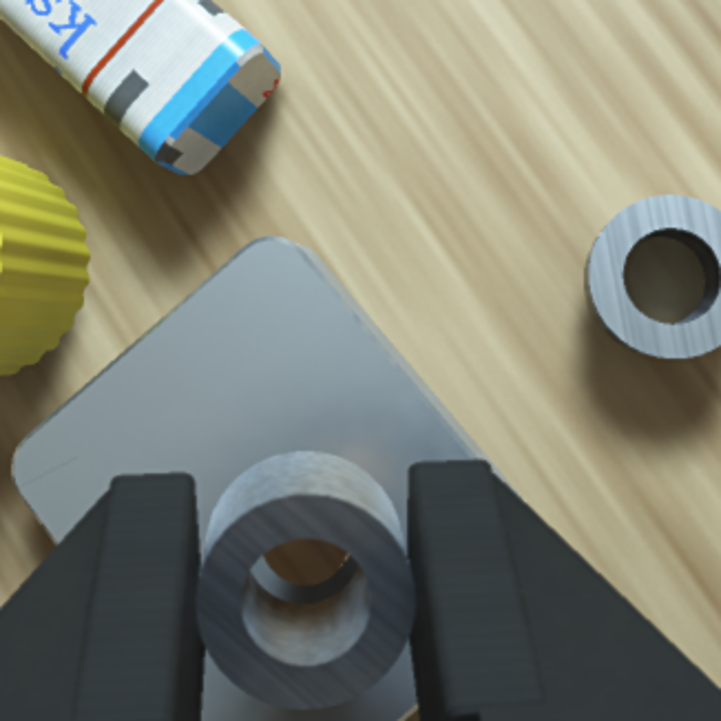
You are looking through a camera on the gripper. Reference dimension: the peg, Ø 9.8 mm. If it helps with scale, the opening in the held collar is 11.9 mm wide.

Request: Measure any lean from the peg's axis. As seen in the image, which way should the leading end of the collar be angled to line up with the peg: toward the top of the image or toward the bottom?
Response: bottom
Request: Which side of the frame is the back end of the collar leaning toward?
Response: Right
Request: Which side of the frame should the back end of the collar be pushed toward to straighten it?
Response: Left
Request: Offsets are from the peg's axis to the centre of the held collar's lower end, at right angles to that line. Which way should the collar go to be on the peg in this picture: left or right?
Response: left
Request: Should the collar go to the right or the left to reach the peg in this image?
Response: The left
